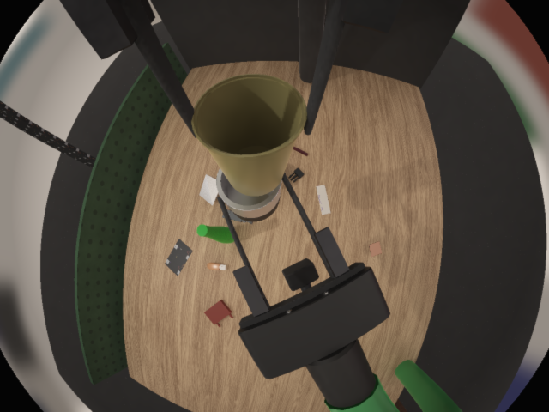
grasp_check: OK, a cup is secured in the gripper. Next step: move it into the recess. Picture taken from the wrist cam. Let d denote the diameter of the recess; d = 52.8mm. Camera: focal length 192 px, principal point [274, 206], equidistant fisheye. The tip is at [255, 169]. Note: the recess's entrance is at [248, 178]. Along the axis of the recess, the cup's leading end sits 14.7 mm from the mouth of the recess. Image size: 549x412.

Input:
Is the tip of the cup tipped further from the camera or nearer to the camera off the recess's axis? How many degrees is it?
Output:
further, 1.5°

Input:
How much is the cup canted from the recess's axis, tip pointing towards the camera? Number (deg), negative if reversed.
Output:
-1.5

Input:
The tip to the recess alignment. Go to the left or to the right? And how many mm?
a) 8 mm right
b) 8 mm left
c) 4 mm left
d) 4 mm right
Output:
b

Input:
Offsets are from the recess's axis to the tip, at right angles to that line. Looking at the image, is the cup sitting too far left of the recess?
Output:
No

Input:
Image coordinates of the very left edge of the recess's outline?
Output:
[221, 185]

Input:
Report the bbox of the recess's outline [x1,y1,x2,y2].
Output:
[220, 153, 276, 205]

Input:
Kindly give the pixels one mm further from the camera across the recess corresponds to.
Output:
1.0

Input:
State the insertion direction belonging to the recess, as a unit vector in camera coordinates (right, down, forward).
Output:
[-0.01, 0.27, 0.96]

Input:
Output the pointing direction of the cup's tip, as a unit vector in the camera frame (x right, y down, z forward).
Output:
[-0.04, 0.25, 0.97]

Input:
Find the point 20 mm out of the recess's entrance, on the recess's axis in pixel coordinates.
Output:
[245, 168]

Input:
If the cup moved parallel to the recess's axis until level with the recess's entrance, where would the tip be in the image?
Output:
[256, 176]

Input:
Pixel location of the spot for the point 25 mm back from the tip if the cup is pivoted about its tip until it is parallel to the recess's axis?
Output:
[252, 154]
